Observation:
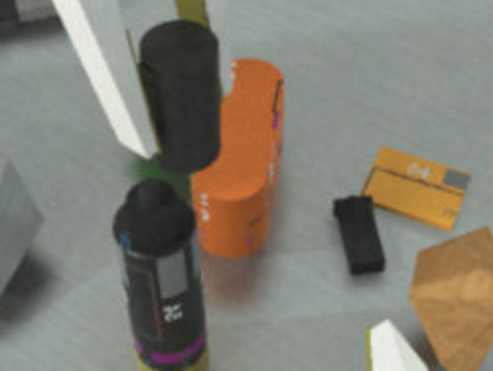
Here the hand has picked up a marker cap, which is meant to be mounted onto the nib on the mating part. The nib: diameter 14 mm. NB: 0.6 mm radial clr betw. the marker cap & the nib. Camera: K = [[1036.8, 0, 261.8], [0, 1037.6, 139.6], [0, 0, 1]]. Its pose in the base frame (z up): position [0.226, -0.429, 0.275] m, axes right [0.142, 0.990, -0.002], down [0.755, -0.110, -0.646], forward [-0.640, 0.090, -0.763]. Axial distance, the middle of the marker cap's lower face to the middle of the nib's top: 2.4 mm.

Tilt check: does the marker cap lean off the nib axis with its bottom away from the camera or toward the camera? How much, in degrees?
toward, 1°

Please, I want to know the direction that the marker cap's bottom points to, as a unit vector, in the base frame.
[0.02, -0.02, -1.00]

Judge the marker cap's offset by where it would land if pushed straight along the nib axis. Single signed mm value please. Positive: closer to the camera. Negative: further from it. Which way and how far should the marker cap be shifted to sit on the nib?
8.0

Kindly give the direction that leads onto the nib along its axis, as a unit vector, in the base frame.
[0.00, 0.00, -1.00]

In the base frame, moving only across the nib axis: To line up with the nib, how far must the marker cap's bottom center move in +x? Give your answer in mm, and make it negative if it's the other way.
8.1

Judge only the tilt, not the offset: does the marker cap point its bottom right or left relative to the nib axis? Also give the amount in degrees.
left, 1°

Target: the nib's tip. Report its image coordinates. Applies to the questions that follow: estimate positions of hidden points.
(149, 184)

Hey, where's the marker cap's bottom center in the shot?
(185, 147)

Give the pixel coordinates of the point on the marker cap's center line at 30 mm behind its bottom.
(179, 55)

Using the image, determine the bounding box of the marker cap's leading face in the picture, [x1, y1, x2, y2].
[148, 120, 221, 175]

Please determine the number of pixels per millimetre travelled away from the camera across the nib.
3.4

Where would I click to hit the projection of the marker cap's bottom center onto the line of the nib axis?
(148, 178)

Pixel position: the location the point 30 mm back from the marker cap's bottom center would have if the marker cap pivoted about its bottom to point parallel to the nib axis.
(176, 57)
